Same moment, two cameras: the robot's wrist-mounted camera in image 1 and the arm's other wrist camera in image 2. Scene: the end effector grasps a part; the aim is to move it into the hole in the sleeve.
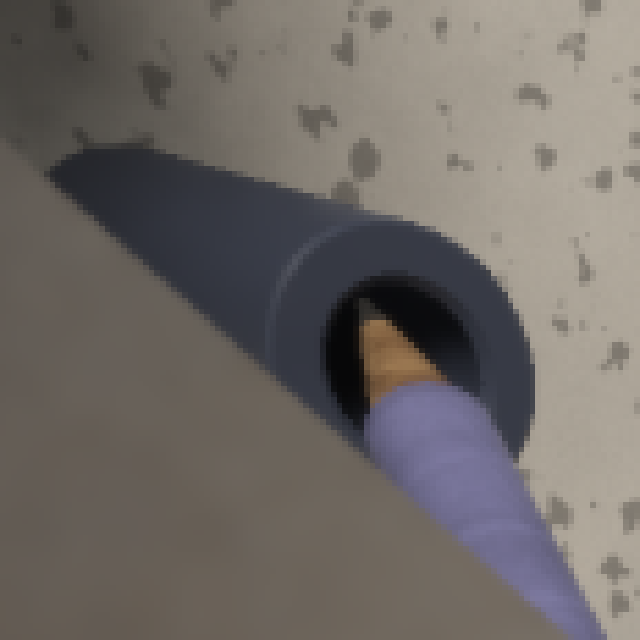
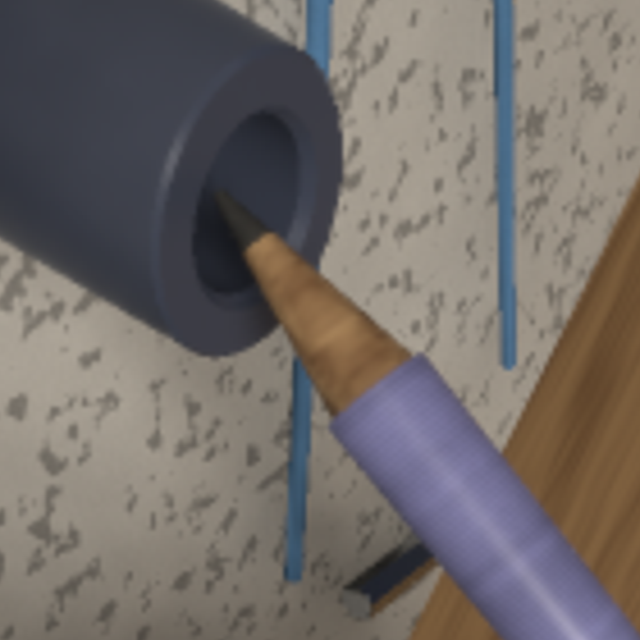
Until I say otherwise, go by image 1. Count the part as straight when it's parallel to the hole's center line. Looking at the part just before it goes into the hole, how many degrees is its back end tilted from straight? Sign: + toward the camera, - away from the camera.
+5°
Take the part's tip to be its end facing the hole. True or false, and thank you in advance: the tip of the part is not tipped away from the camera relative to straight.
False
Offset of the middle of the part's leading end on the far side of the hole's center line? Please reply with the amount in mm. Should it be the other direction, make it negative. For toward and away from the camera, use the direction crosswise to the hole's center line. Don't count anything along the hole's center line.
-5
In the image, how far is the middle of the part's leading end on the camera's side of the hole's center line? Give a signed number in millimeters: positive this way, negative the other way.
5
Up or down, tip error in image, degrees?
Up 30°
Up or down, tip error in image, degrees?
Up 30°
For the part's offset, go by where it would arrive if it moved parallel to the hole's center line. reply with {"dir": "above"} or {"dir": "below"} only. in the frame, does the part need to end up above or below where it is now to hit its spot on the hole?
{"dir": "below"}
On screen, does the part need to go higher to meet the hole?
No
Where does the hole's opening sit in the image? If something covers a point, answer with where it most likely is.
(412, 373)
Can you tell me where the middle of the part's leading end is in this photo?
(362, 303)
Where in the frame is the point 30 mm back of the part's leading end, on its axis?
(498, 568)
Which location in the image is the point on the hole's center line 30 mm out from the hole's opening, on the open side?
(635, 451)
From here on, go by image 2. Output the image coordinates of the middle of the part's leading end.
(217, 192)
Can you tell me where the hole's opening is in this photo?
(257, 213)
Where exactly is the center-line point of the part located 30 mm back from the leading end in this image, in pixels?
(506, 555)
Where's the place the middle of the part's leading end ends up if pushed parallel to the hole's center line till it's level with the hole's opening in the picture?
(212, 189)
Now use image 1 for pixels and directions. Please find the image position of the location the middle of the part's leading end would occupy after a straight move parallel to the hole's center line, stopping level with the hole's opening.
(360, 302)
